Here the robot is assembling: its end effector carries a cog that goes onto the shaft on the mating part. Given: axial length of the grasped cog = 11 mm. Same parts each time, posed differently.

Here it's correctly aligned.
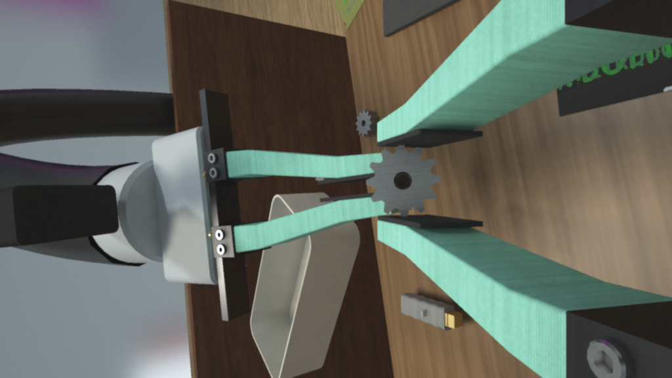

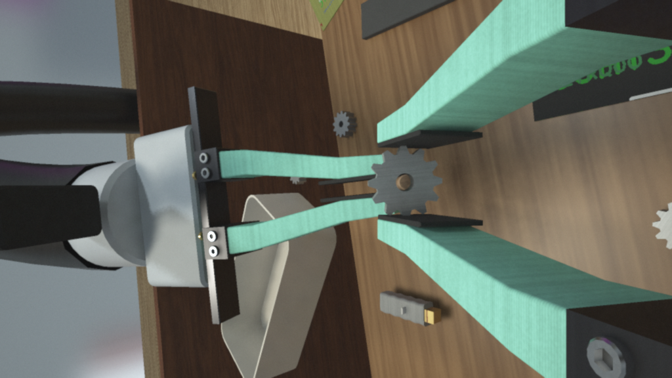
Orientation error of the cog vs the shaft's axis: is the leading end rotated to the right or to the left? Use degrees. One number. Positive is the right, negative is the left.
0
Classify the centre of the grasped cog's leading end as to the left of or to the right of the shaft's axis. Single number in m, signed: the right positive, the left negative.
-0.0023
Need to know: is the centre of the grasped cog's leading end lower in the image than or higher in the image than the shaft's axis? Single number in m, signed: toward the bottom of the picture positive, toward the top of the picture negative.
-0.0001
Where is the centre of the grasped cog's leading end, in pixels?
(402, 181)
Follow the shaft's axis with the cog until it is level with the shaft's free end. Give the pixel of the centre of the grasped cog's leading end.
(400, 182)
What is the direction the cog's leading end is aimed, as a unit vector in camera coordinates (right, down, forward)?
[0.06, -0.04, 1.00]

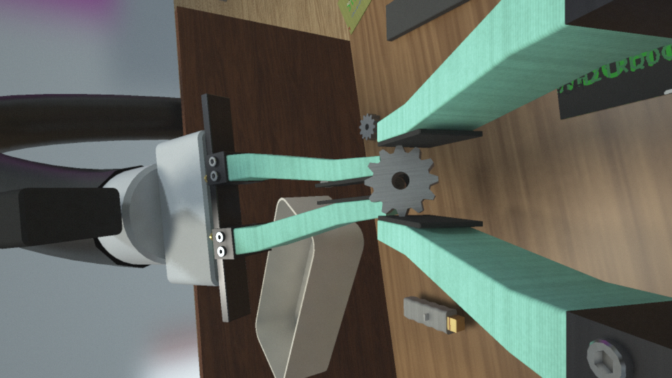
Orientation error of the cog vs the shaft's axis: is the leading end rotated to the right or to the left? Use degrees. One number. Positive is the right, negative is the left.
5
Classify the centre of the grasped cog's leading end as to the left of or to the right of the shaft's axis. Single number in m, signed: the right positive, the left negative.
0.0026
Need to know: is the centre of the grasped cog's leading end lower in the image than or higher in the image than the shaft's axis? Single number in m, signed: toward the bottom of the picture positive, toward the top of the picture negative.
-0.0008
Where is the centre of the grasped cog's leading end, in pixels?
(403, 182)
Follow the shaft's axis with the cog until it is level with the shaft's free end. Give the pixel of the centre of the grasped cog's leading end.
(403, 182)
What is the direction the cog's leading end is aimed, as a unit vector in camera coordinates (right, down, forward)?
[0.27, 0.05, 0.96]

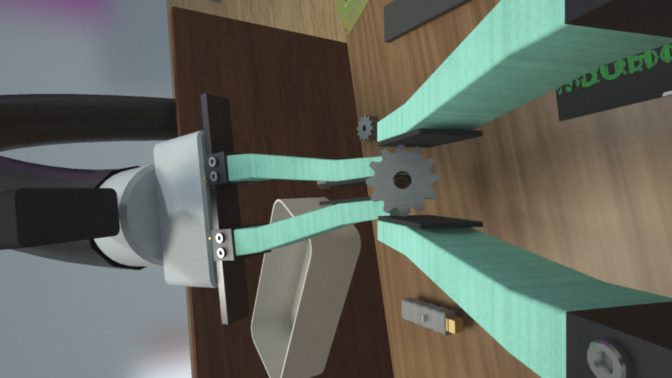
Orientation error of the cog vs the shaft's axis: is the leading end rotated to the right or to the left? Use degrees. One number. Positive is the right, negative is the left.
1
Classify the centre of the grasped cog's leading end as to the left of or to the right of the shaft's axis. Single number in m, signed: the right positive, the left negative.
0.0006
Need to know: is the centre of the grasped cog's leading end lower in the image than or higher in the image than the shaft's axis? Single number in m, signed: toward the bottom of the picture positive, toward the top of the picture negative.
-0.0011
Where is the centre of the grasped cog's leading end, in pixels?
(402, 181)
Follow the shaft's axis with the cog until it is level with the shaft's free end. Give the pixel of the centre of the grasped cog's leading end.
(402, 181)
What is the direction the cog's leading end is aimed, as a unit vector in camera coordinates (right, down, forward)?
[0.19, 0.05, 0.98]

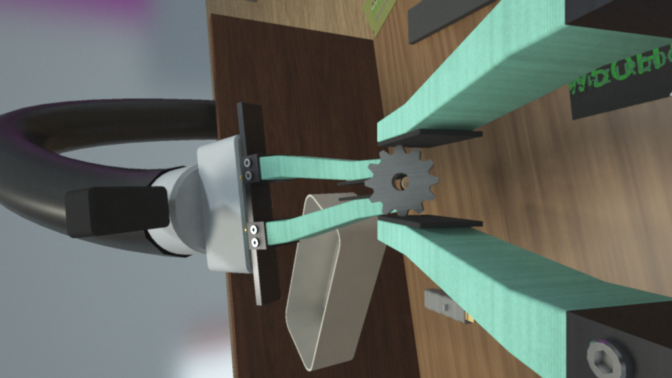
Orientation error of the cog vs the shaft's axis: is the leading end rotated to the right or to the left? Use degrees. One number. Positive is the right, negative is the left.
0
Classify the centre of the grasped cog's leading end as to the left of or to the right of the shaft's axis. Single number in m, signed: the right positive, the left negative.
0.0000
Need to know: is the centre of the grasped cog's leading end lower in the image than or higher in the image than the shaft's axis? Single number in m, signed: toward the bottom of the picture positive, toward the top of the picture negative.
0.0000
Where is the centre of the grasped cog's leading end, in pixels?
(403, 182)
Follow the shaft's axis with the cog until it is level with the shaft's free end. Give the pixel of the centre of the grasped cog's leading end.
(408, 183)
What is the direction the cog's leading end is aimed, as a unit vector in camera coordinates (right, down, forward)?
[0.27, 0.00, 0.96]

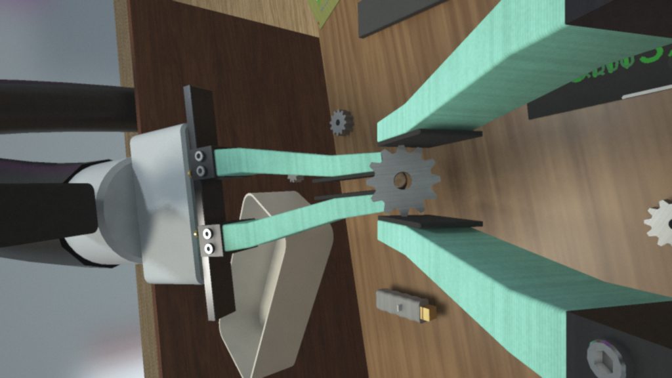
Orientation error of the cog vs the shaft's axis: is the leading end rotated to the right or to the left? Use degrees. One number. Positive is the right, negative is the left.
6
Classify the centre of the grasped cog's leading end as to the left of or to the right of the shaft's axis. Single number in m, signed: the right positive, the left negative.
0.0009
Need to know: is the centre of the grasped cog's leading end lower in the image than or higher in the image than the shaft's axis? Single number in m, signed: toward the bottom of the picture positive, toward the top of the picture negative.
0.0007
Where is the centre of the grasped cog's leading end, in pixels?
(402, 181)
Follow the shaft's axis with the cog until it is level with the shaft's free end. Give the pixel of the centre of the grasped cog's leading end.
(401, 181)
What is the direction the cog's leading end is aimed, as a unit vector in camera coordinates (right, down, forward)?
[0.17, 0.00, 0.99]
